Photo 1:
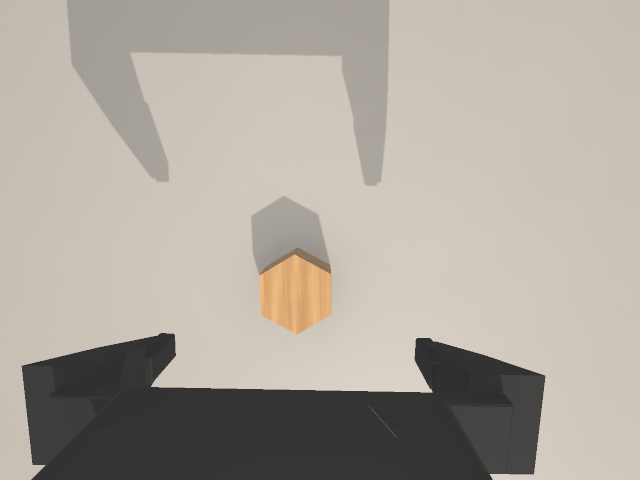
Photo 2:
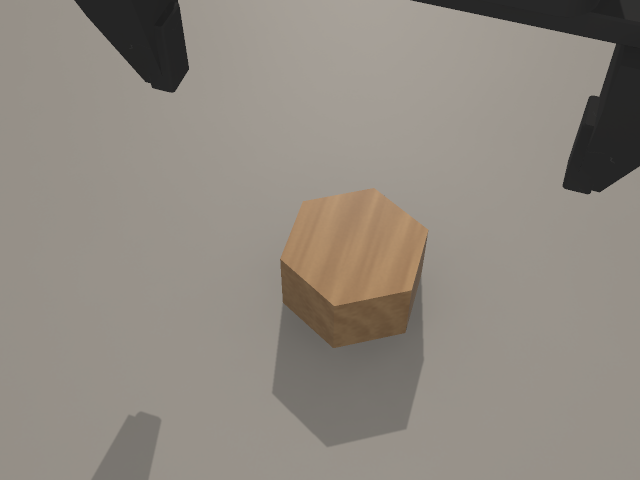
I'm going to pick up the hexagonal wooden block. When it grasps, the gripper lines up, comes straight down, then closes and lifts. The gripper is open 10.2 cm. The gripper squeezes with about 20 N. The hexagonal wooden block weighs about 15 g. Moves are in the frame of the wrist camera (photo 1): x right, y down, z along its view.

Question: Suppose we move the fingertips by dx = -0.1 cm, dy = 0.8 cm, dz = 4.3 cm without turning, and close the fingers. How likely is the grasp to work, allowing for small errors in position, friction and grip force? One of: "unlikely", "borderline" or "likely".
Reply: unlikely
